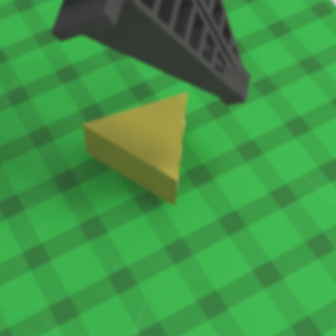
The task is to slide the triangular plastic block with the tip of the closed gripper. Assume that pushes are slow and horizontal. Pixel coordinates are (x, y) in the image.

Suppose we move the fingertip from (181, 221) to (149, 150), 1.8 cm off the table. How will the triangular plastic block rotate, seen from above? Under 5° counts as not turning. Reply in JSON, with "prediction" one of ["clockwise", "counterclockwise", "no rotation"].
{"prediction": "counterclockwise"}
